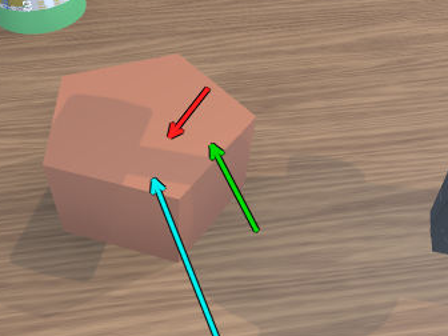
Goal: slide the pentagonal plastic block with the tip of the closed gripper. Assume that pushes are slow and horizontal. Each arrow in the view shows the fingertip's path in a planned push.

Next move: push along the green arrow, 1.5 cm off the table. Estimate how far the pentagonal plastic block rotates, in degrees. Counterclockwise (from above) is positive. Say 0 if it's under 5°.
31
